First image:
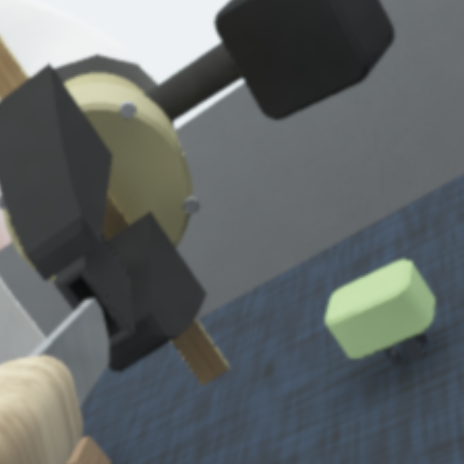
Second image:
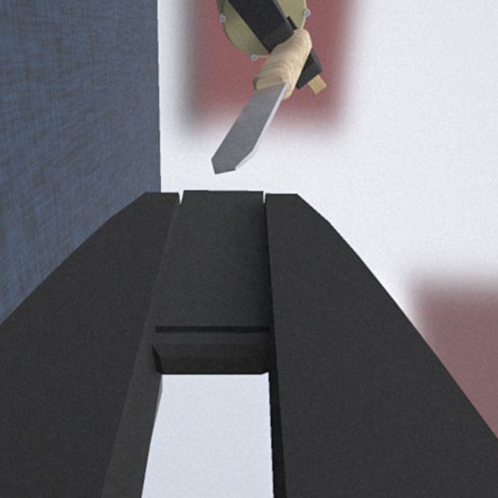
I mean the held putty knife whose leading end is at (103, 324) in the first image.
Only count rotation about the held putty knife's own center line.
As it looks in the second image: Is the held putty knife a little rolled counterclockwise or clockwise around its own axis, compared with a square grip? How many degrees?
Clockwise, 17°
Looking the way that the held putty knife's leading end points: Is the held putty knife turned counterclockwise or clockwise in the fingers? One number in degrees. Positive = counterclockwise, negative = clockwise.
17
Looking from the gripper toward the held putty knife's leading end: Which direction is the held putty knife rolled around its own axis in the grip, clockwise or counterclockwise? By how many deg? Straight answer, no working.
Counterclockwise, 17°
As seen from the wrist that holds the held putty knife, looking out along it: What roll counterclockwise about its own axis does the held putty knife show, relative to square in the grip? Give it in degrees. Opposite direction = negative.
17
